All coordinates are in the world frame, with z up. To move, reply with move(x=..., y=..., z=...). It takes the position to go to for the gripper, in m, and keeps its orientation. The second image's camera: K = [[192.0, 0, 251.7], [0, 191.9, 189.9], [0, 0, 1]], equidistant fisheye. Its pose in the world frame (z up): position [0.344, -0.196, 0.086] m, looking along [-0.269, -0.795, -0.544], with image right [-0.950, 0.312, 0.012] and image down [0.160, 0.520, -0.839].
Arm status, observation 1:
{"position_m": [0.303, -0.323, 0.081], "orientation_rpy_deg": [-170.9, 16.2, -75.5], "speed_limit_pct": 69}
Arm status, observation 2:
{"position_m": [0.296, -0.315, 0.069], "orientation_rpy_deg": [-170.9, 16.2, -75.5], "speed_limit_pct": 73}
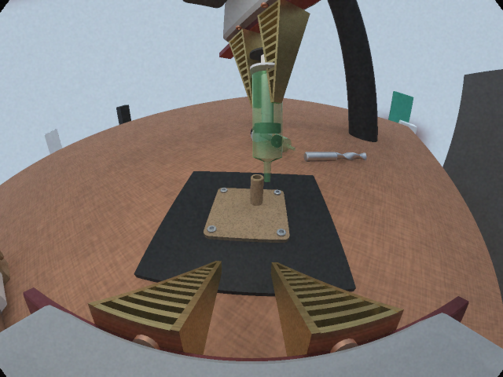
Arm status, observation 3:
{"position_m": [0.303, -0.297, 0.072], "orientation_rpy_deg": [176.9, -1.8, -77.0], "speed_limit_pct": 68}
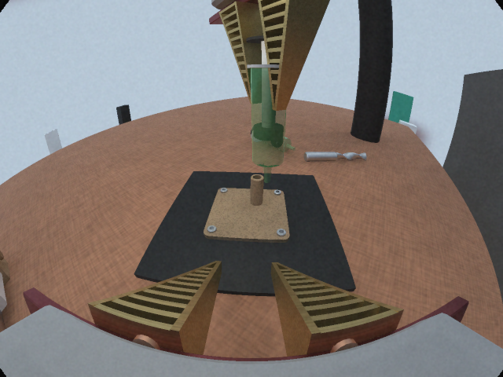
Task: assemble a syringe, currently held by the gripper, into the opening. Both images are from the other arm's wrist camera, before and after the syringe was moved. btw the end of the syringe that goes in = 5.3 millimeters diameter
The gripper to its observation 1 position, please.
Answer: move(x=0.303, y=-0.323, z=0.081)
